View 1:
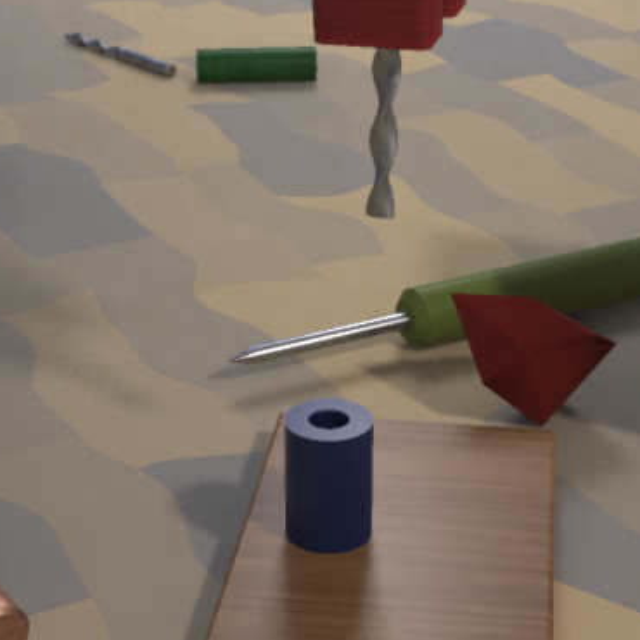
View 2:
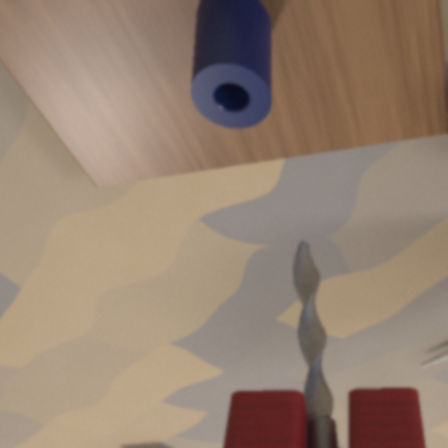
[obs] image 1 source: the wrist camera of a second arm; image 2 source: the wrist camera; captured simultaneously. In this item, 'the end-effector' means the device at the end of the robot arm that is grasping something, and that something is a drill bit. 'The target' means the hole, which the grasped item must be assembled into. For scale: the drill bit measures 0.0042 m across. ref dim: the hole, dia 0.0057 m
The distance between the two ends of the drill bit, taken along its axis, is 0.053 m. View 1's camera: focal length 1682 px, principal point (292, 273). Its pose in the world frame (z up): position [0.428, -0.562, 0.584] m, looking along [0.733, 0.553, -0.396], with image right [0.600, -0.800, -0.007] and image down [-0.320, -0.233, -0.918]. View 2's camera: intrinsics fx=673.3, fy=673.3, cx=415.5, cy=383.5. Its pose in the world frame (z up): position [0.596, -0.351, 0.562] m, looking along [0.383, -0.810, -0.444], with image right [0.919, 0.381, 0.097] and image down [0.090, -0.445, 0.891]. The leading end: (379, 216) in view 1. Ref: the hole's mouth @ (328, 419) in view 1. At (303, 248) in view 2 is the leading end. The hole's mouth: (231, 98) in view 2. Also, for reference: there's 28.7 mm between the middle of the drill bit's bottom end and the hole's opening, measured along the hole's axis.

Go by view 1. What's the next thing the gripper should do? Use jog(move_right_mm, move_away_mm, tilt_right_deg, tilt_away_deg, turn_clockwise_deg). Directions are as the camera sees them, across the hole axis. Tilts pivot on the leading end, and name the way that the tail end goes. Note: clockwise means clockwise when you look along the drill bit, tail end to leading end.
jog(-7.2, -9.3, -2, -3, 0)
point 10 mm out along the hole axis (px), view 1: (329, 358)
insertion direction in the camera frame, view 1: [0.01, 0.92, 0.40]
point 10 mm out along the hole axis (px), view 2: (230, 141)
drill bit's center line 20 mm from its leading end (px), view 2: (314, 361)
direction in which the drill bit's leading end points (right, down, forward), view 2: [-0.15, -0.89, 0.42]
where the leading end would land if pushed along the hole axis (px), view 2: (300, 117)
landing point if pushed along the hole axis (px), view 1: (377, 390)
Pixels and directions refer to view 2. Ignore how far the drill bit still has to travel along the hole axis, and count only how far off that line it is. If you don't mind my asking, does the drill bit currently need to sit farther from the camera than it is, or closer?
closer
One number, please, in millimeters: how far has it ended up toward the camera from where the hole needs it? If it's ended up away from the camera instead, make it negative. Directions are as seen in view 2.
-2.9 mm
